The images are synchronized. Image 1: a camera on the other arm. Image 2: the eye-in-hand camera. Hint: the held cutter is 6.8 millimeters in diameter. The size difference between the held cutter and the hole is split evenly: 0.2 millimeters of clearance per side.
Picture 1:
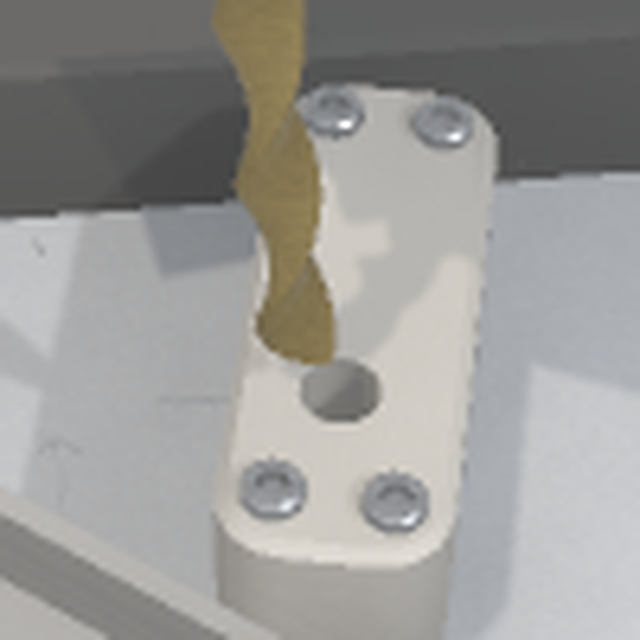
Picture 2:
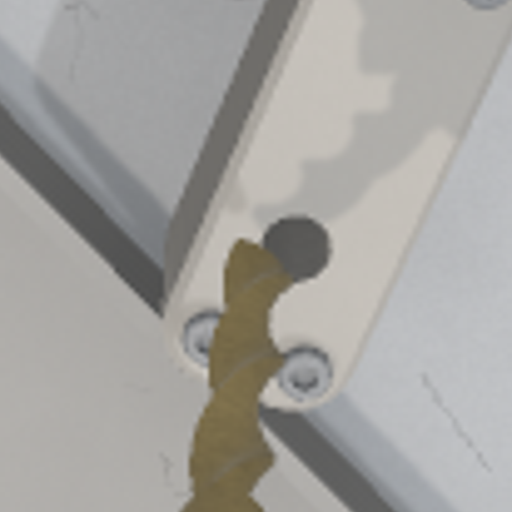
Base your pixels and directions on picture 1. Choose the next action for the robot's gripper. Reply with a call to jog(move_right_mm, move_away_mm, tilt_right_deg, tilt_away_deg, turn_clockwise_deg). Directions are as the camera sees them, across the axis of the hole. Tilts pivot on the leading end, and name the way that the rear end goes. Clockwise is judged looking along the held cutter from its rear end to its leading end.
jog(3.7, 0.2, 5, 2, 0)
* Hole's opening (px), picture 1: [340, 391]
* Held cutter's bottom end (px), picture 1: [297, 347]
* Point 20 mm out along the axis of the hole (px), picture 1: [346, 227]
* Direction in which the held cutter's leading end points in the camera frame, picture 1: [0.05, 0.52, 0.85]
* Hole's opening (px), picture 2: [295, 249]
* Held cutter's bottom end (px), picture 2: [261, 263]
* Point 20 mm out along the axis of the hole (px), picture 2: [307, 337]
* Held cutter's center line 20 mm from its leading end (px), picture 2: [247, 356]
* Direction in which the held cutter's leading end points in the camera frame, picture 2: [0.09, -0.29, 0.95]
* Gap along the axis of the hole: 6 mm
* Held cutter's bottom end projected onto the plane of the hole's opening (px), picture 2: [259, 240]
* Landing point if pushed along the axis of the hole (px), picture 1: [296, 391]

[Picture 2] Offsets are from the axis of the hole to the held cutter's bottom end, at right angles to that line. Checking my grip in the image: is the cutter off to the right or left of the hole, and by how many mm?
Left, 4 mm
